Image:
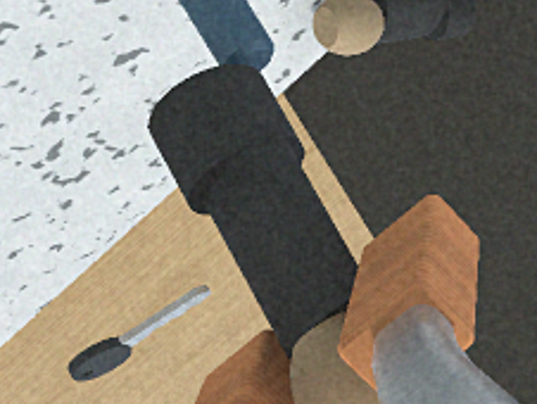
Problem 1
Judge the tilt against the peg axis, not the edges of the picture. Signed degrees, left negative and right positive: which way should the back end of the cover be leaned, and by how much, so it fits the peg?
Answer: +2°

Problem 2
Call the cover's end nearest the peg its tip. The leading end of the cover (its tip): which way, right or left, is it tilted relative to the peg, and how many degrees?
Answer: Right, 2°

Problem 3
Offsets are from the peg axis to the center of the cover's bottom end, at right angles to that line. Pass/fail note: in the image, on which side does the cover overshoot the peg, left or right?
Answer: Left

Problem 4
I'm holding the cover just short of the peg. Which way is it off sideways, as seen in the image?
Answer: Left.

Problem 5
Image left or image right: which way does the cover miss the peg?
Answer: Image left

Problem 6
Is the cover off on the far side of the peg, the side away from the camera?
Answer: Yes

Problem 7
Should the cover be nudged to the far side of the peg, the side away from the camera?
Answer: No
